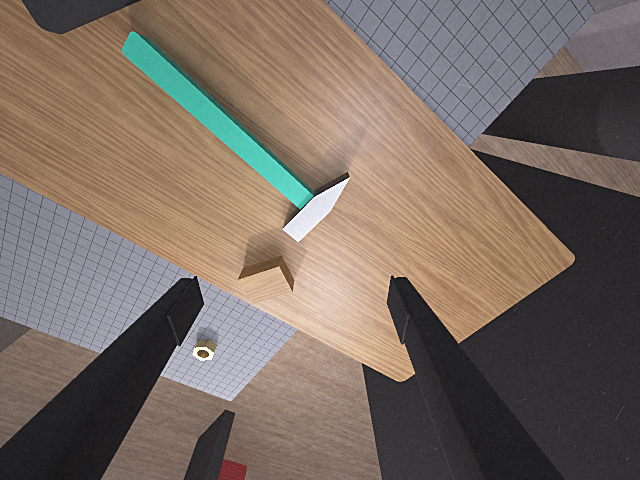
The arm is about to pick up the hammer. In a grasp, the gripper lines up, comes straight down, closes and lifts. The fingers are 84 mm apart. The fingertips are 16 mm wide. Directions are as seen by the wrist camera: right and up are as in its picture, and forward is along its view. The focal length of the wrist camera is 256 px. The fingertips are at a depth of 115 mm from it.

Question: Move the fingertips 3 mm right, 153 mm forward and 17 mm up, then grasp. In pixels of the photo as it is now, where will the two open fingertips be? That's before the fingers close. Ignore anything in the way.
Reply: [272, 245] and [352, 245]

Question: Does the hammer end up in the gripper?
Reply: No

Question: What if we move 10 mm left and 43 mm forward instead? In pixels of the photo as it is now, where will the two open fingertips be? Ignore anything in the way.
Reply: [217, 276] and [354, 276]

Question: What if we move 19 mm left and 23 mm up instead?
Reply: [158, 239] and [346, 238]
